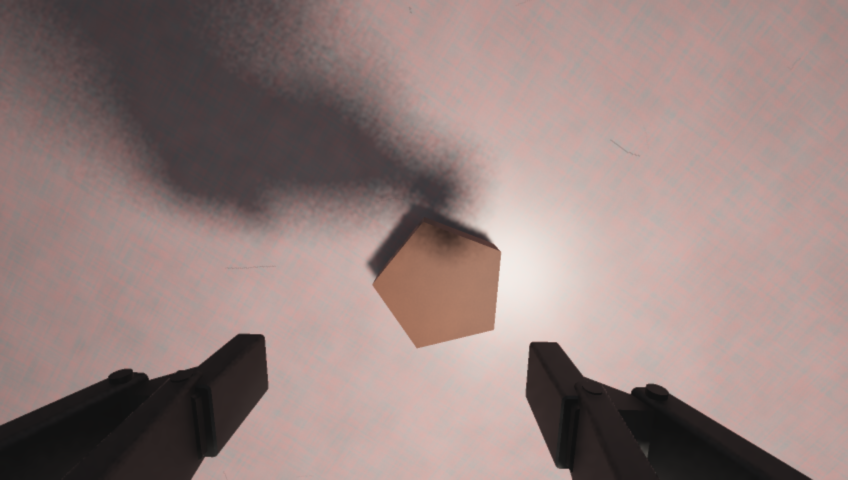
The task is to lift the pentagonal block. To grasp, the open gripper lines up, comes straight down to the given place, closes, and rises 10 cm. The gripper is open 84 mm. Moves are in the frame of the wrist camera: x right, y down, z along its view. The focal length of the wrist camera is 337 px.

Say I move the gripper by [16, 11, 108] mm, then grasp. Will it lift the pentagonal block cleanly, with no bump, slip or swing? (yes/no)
yes

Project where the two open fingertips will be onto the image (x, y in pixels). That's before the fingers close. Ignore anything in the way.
[369, 318] and [499, 322]

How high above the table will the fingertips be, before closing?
9 mm

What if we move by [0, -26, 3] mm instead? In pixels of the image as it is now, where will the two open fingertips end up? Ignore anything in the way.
[272, 280] and [523, 286]

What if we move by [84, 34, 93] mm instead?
[479, 362] and [620, 366]

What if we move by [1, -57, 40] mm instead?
[311, 201] and [500, 205]

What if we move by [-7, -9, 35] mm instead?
[290, 311] and [486, 316]

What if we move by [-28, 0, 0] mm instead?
[180, 362] and [438, 369]

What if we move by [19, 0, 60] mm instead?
[359, 319] and [527, 323]
